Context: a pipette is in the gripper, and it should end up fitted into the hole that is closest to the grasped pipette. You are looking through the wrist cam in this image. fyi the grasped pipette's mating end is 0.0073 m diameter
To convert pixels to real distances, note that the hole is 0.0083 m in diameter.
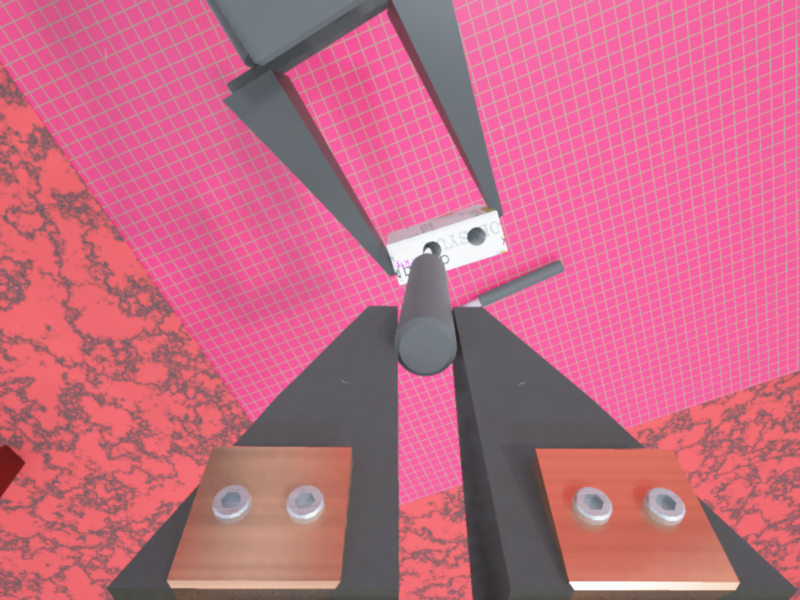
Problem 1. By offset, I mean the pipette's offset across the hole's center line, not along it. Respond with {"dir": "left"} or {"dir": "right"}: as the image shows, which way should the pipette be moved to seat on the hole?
{"dir": "right"}

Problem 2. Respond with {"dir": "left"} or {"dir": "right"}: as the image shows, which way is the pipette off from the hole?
{"dir": "left"}

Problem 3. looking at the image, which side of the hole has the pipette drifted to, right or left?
left

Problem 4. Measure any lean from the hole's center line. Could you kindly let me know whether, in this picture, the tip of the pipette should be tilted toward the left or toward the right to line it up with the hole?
The tip should be tilted toward the left.

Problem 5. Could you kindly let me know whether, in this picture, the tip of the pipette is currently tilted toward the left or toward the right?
The tip is tilted toward the right.

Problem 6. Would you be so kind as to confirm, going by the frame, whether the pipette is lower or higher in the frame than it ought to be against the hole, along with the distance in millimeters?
Higher, 4.0 mm
